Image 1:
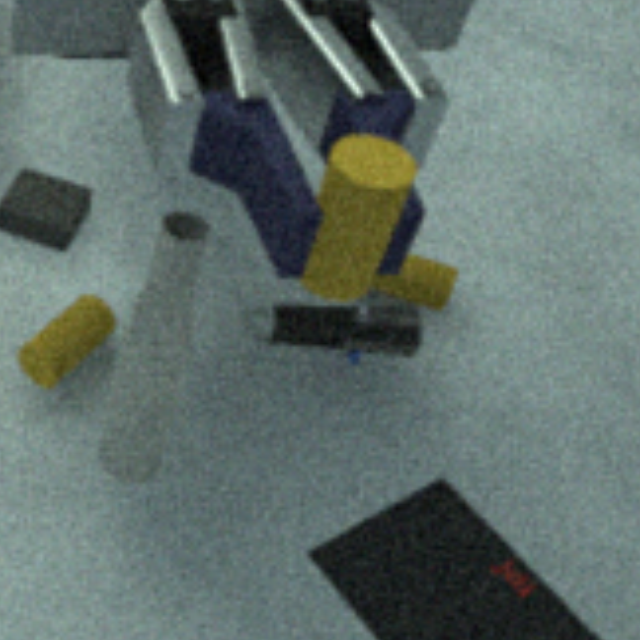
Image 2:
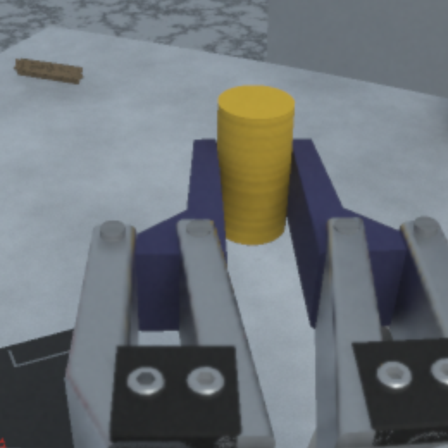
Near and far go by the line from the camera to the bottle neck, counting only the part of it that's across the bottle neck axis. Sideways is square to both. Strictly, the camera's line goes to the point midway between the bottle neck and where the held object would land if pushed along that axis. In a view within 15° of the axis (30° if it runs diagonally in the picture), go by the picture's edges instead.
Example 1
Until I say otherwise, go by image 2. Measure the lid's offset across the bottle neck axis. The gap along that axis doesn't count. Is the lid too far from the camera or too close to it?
Too far from the camera, by 21.4 mm.
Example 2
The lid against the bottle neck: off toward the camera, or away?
away
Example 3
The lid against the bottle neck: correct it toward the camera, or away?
toward the camera
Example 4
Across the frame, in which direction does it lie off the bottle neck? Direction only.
left
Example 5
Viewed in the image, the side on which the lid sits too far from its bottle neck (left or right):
Left
